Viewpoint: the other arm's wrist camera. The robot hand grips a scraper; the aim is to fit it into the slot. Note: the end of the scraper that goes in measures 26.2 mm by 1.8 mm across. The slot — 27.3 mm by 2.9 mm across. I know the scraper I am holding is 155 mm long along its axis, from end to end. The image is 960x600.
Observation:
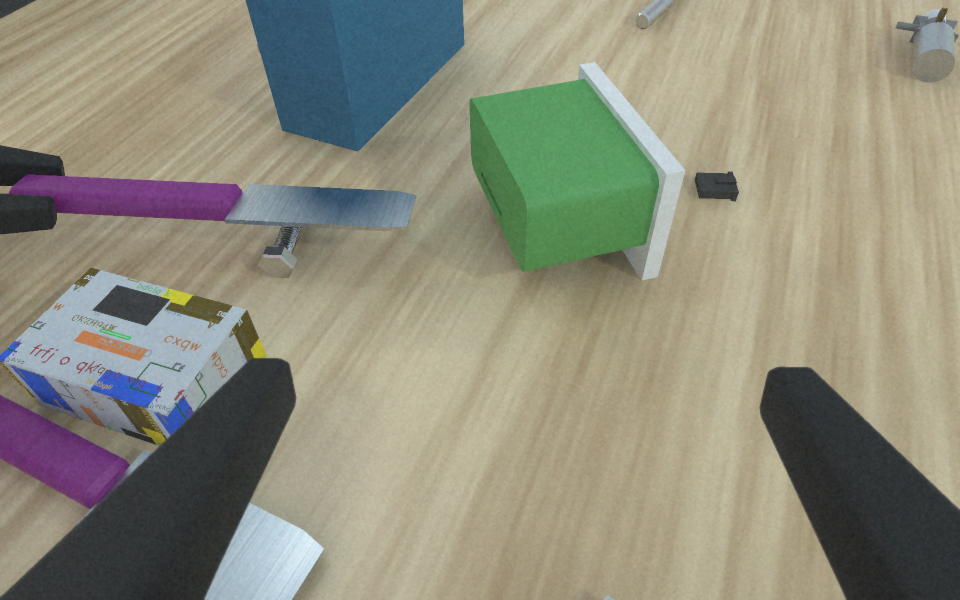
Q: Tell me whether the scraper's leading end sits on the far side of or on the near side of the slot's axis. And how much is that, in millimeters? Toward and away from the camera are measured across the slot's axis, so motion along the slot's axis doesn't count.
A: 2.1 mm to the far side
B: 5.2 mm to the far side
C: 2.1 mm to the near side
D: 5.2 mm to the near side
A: D

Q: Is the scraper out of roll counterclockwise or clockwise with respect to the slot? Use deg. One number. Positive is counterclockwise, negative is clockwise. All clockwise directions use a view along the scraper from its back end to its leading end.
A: 8

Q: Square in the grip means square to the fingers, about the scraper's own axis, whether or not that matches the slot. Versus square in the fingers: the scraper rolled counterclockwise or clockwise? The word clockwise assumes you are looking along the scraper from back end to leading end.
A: Counterclockwise

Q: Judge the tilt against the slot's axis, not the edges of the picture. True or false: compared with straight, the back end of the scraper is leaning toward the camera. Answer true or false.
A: false

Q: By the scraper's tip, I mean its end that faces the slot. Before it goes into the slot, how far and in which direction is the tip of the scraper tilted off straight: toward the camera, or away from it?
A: 16° toward the camera

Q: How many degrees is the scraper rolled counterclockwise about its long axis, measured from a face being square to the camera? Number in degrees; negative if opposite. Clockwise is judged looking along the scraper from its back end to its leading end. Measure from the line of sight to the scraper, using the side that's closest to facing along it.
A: -32

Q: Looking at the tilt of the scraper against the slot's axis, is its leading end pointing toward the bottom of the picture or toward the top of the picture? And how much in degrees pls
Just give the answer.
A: 14° down

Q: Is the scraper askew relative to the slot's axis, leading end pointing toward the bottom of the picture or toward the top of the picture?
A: Down
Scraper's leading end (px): (411, 211)
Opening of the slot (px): (491, 193)
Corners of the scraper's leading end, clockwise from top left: (416, 195), (416, 197), (407, 228), (407, 226)
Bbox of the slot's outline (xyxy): [481, 170, 501, 218]
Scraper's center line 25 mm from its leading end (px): (347, 208)
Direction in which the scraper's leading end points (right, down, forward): [1.00, 0.06, -0.06]
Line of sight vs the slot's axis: 77°
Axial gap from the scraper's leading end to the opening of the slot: 32.7 mm
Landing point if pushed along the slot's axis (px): (494, 194)
